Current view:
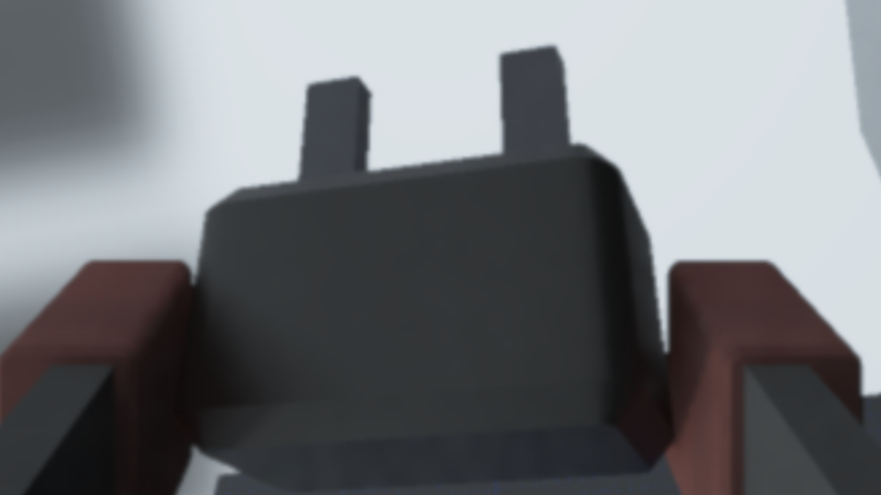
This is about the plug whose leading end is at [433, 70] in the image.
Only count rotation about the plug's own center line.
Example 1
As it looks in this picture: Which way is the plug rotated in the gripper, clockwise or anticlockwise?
Anticlockwise
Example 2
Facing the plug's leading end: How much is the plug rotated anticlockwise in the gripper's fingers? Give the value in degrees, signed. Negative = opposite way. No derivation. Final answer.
-18
